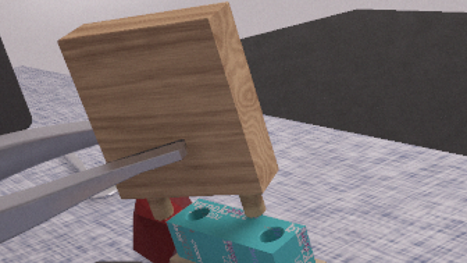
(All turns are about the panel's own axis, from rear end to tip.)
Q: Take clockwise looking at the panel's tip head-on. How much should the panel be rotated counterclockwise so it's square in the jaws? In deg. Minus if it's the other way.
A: -26
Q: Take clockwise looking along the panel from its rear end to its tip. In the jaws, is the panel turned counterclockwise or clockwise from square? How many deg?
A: Clockwise, 26 degrees
